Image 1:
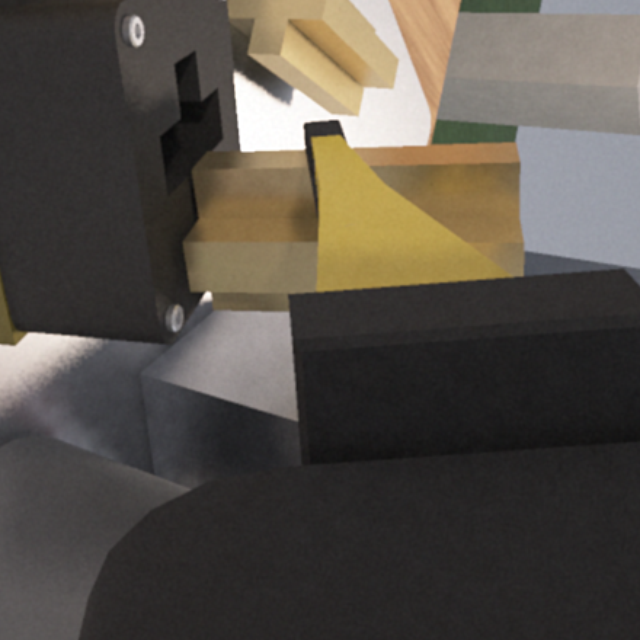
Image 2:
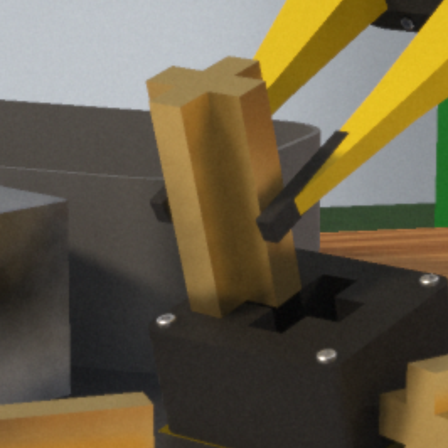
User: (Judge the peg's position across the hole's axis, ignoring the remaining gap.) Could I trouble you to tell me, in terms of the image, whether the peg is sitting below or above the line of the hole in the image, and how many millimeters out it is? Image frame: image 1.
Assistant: Below, 20.7 mm
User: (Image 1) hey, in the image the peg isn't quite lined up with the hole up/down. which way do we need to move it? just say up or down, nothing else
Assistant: up
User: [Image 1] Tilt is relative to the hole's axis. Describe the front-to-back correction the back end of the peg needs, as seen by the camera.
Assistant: Leaning toward the camera
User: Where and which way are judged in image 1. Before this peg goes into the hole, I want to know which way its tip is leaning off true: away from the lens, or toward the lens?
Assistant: Toward the lens
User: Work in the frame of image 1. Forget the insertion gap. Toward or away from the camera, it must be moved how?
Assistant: Toward the camera
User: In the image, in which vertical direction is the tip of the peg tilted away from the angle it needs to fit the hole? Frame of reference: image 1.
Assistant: Down
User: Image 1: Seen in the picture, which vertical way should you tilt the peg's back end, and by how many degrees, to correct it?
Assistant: Down, 2.5°
